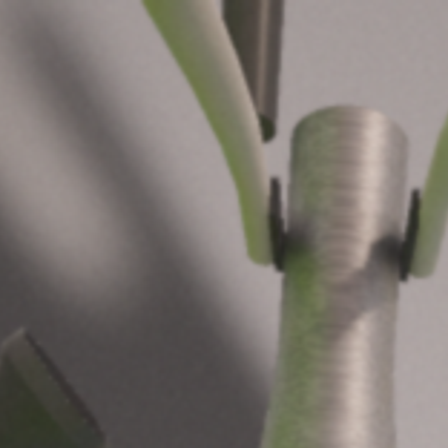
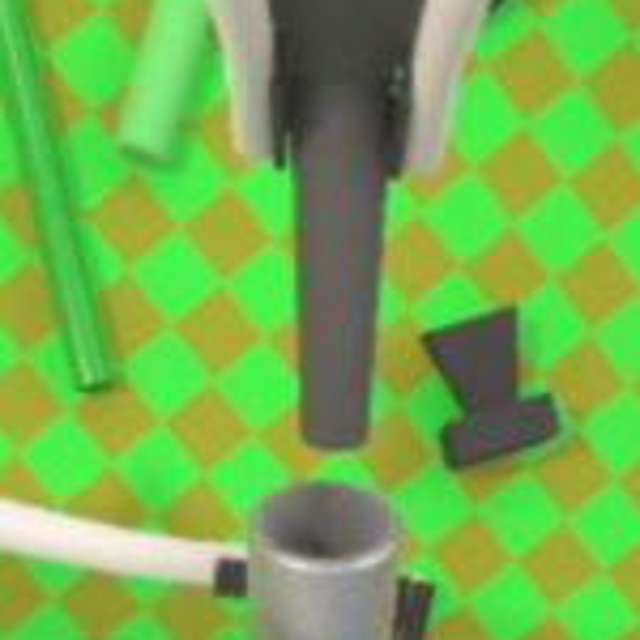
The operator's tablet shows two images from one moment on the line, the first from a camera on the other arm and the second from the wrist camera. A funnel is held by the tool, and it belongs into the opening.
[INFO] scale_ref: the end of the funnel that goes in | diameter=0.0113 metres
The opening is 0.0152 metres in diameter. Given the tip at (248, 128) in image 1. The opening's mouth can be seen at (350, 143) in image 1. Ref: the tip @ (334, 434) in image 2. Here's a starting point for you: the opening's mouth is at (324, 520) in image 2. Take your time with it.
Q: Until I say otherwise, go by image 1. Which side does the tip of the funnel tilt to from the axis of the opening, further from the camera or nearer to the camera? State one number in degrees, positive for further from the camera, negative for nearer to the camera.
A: 1
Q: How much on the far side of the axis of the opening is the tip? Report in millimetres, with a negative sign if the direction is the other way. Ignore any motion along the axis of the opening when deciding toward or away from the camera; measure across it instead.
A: 2.9
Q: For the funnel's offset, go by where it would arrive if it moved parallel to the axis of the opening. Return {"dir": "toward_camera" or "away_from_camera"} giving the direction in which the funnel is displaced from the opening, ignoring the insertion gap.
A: {"dir": "away_from_camera"}
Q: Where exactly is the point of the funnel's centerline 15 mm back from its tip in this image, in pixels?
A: (252, 27)
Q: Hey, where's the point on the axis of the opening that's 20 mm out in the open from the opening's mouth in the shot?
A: (359, 10)
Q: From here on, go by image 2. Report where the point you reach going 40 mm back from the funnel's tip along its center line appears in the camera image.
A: (342, 85)
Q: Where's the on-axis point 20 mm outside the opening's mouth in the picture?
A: (331, 364)
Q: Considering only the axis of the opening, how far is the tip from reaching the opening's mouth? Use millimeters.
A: 1.9 mm
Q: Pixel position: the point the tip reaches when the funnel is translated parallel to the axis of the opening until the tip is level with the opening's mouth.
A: (333, 447)
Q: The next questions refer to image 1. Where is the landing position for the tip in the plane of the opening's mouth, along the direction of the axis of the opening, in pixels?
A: (248, 141)
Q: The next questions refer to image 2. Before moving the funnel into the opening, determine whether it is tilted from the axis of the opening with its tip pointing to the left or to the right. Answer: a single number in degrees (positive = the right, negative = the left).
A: 1
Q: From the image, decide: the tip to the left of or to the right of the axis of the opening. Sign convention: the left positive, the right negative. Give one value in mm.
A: -0.7
